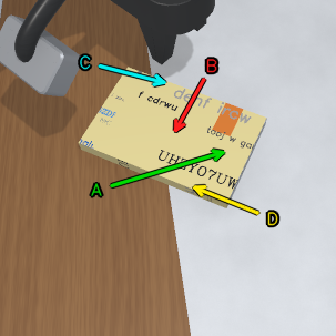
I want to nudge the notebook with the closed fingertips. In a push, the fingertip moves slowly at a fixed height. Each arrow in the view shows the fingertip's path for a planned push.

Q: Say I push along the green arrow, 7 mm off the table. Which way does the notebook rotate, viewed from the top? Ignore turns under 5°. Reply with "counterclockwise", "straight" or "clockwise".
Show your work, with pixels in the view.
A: The push goes from (111, 185) to (222, 152).
In the view, it goes mostly right.
The center of mass is at (174, 133).
The push's line passes below the center of mass.
Pushing right, below the center of mass, turns it counterclockwise.
Answer: counterclockwise
